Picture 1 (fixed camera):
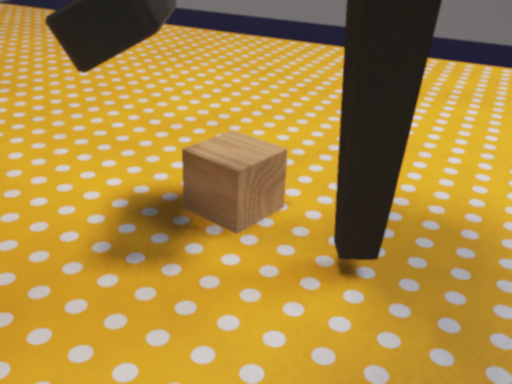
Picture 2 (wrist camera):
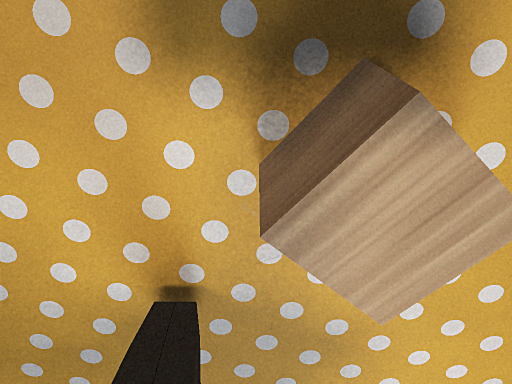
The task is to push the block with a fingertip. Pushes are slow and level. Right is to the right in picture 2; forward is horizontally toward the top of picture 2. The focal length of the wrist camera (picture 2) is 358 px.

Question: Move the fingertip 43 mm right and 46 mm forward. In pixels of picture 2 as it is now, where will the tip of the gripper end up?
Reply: (316, 199)

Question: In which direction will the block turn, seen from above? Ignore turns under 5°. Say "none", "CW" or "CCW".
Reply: none

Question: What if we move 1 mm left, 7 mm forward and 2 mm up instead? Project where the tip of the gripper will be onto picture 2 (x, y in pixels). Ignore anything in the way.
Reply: (174, 306)
